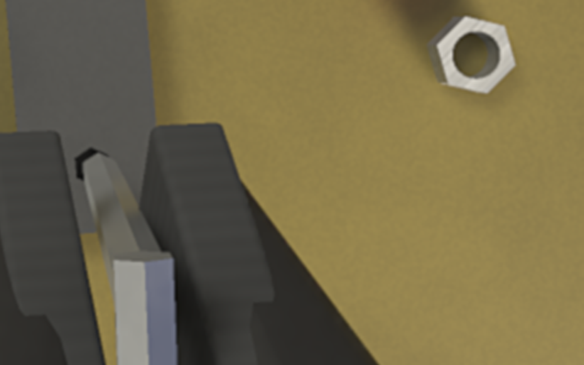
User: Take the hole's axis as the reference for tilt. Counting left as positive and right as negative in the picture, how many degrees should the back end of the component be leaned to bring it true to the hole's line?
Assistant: -2°
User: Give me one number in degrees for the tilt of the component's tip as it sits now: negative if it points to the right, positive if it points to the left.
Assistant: -2°
